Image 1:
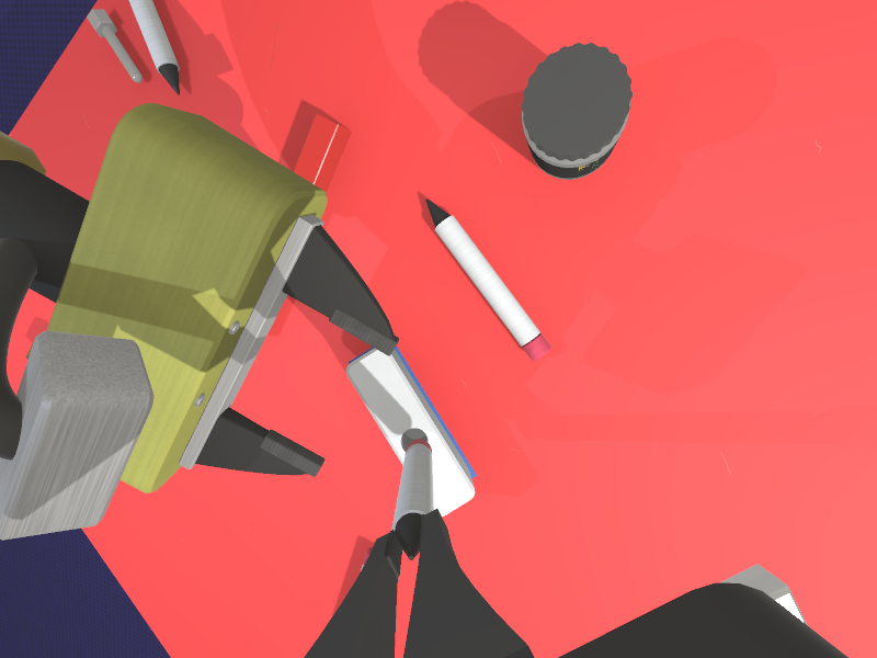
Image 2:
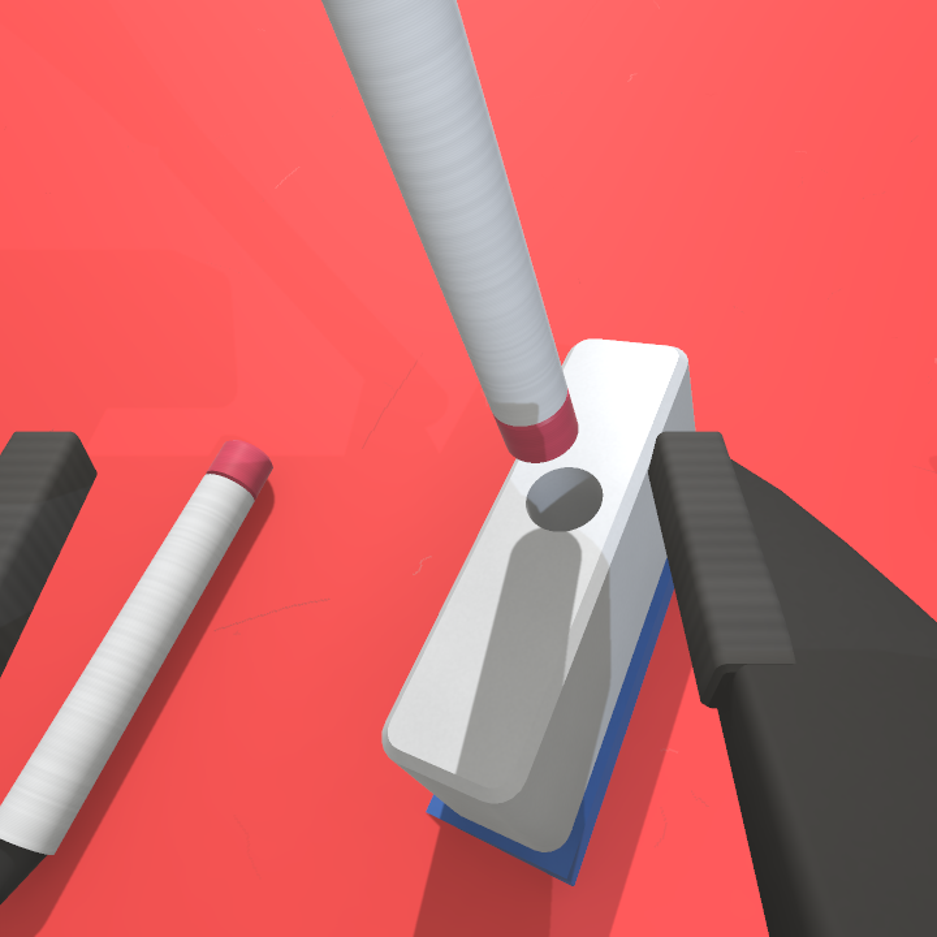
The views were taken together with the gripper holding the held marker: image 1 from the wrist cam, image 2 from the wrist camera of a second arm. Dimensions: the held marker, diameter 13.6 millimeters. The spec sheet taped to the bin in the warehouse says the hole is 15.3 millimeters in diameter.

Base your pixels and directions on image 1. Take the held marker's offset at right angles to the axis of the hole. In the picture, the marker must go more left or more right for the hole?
More left
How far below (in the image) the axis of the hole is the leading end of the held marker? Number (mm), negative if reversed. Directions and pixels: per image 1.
1
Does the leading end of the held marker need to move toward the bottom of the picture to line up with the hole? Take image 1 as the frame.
No
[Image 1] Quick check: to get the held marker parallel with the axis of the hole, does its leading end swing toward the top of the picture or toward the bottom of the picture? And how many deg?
0 degrees
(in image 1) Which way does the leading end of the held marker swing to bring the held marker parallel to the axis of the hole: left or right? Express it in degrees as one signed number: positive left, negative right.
0
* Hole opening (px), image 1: [414, 441]
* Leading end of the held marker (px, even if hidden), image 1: [418, 451]
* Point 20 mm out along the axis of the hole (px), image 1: [413, 451]
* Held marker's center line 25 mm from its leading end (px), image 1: [417, 465]
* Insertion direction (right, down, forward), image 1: [0.00, 0.00, 1.00]
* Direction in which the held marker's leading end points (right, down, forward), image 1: [0.00, 0.00, 1.00]
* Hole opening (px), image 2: [563, 498]
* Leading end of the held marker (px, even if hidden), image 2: [542, 436]
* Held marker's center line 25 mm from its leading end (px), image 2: [507, 337]
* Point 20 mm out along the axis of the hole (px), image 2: [541, 434]
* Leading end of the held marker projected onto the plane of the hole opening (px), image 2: [560, 486]
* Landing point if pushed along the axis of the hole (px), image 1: [419, 443]
